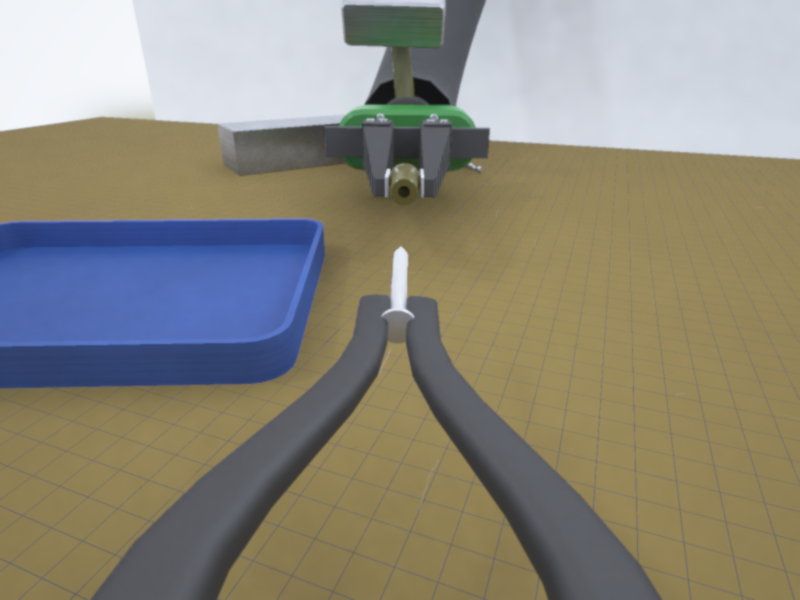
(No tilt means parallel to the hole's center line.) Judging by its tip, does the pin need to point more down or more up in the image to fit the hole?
down
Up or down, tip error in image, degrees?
Up 3°
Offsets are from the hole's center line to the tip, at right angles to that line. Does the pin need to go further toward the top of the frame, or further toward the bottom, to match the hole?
Further toward the top
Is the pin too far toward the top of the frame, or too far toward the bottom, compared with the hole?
Too far toward the bottom
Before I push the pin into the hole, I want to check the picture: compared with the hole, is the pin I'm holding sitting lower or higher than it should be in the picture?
lower
